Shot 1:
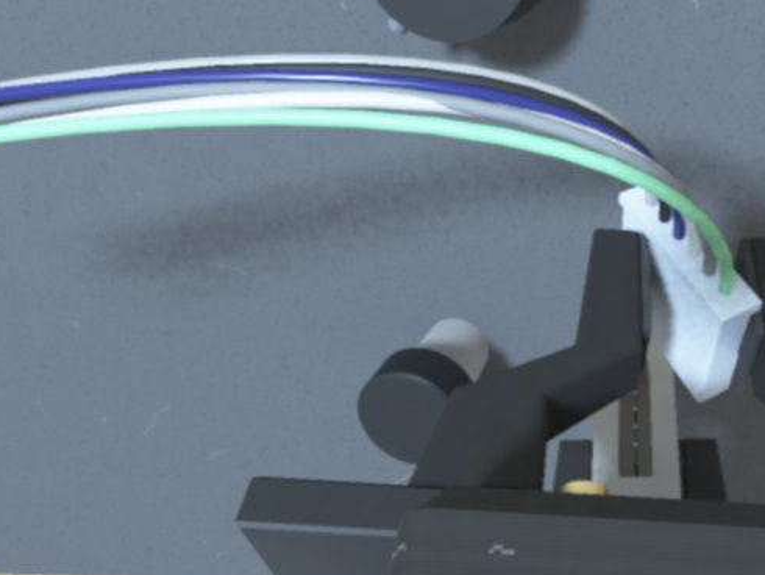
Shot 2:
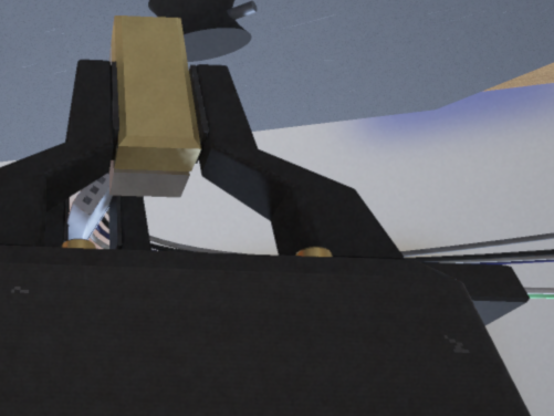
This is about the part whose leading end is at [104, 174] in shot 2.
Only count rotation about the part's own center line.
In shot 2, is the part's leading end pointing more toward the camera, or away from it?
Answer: toward

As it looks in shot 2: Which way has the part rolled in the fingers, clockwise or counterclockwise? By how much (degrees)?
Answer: clockwise, 31°

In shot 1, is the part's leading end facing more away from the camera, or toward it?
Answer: away
